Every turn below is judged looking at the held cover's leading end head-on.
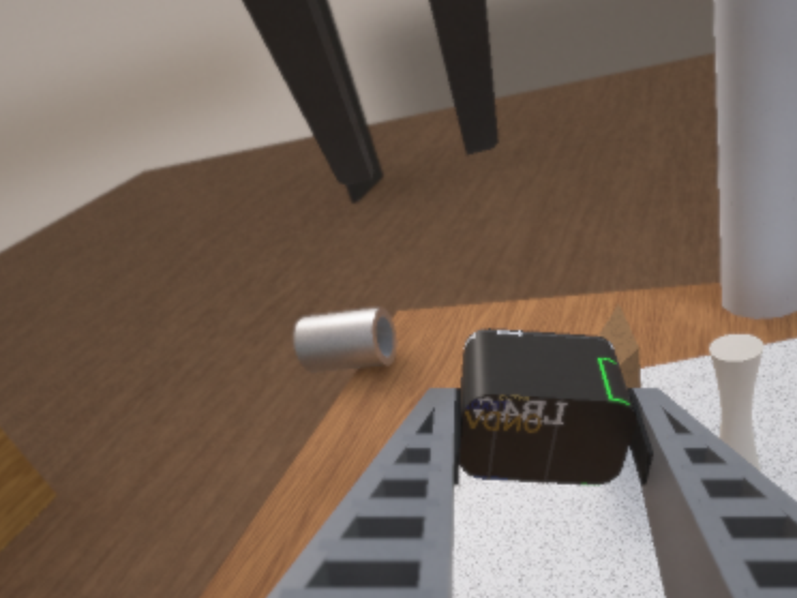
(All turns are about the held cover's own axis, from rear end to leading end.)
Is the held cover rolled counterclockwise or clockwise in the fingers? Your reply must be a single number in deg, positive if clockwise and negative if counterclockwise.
-4.4
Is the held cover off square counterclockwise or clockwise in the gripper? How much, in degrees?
counterclockwise, 4.4°
